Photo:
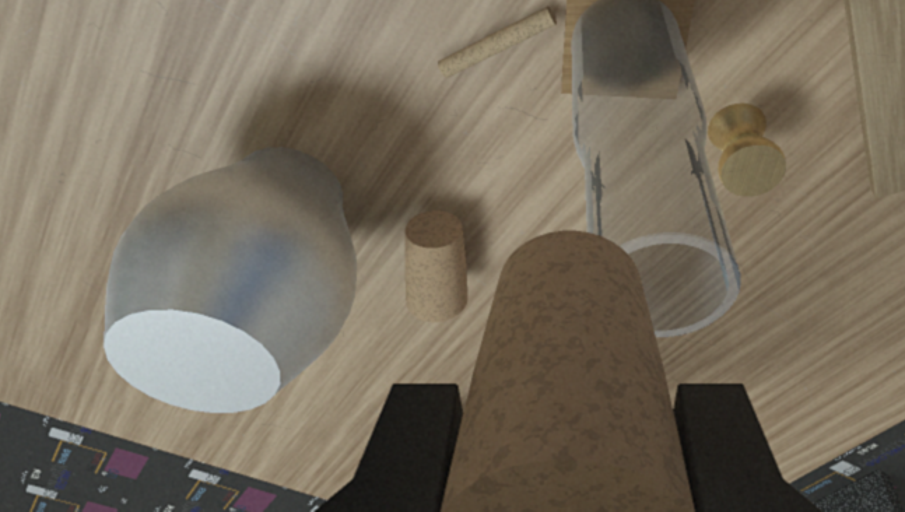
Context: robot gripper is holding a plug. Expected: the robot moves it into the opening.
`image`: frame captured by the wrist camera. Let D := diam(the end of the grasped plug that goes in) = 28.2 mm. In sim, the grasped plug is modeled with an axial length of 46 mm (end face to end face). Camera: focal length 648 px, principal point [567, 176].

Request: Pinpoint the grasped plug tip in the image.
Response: [569, 289]

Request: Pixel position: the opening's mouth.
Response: [664, 289]

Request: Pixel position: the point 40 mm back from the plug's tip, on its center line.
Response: [567, 499]

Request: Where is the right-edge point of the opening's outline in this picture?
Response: [728, 284]

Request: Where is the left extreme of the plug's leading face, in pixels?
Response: [499, 295]

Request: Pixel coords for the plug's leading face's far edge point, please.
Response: [577, 343]

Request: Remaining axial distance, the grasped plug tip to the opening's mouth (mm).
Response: 22 mm

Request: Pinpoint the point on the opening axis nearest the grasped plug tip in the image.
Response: [677, 372]

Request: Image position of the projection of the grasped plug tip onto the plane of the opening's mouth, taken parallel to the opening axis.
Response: [569, 208]

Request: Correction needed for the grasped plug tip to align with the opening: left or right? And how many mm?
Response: right, 19 mm

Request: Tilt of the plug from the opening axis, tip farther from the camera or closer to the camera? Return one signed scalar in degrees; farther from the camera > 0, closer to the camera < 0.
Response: 8

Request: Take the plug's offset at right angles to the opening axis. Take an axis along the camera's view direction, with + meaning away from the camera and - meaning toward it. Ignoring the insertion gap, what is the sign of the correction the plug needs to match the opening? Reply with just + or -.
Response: +

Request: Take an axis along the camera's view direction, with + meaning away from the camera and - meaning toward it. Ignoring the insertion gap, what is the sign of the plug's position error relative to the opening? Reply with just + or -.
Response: -
